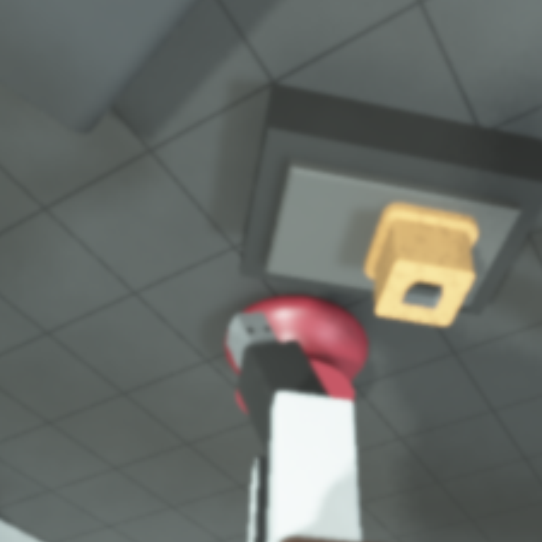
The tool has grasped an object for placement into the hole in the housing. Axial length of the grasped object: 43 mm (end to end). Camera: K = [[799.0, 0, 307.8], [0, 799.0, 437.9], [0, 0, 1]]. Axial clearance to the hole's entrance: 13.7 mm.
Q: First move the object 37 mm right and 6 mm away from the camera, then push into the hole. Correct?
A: No. Swing the object's tail end 22 degrees left and 7 degrees away from the camera, pivoting on its tip. Then make that move, and guide it straight in.

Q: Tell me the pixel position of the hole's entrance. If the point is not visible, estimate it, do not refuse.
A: (423, 294)

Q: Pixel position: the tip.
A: (247, 326)

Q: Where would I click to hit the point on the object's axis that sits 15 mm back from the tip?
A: (272, 375)

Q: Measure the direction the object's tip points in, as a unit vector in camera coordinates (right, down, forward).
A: [-0.36, -0.69, 0.62]

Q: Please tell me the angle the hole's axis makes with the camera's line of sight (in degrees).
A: 46 degrees

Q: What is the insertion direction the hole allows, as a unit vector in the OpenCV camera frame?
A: [0.02, -0.83, 0.56]
